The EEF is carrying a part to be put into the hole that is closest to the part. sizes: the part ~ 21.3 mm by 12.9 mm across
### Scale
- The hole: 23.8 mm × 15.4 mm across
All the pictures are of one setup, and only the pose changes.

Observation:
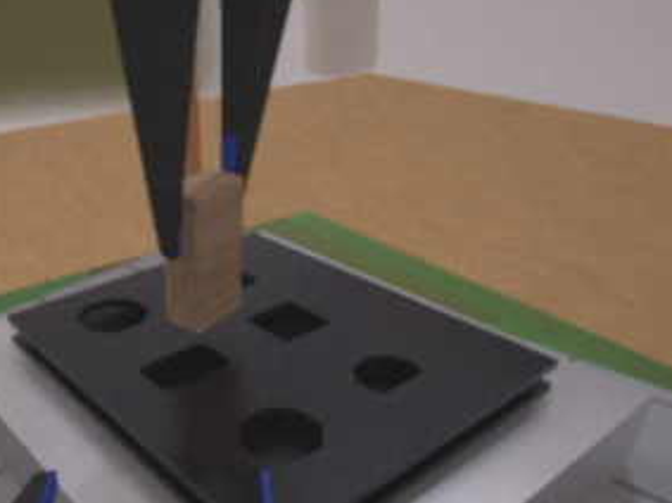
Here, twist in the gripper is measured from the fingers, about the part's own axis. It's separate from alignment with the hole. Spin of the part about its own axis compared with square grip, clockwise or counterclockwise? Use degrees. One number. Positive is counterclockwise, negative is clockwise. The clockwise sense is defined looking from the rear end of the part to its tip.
0

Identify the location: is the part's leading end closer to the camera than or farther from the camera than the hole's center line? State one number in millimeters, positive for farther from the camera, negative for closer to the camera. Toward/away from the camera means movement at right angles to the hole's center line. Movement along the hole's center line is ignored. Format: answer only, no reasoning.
12.0

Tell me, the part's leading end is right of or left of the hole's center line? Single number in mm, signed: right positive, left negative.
6.4

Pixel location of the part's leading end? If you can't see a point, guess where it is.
[204, 313]

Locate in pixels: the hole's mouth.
[184, 365]

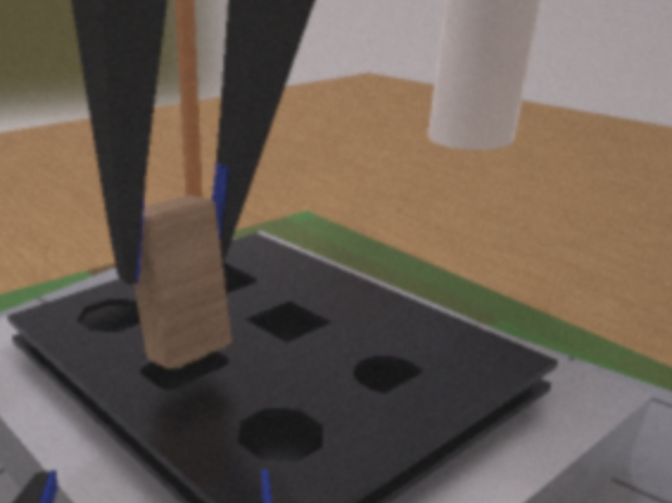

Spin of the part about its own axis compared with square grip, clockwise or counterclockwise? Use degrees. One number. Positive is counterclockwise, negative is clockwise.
0

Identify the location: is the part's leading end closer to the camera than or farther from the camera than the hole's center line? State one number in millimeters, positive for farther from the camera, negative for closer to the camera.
-6.7

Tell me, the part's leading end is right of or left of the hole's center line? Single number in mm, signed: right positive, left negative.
1.6

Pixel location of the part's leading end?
[190, 351]

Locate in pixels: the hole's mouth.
[184, 365]

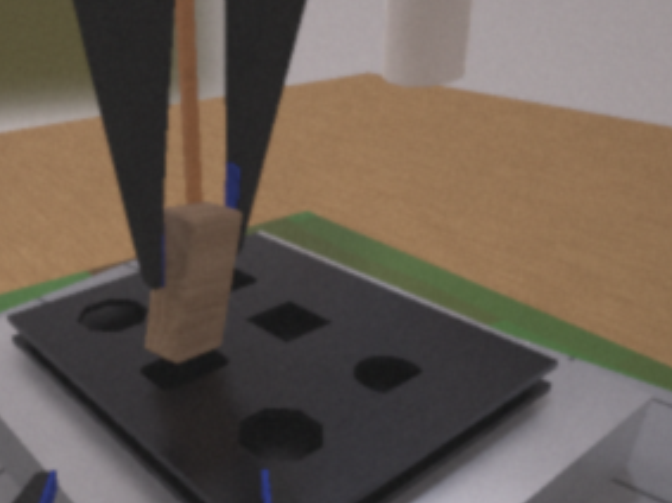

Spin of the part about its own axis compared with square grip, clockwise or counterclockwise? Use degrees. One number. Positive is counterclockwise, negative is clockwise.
8

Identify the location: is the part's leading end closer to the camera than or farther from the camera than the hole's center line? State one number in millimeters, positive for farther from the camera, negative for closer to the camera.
1.9

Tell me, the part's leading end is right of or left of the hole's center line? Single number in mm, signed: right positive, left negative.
0.0

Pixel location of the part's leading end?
[183, 347]

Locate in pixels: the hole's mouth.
[184, 365]
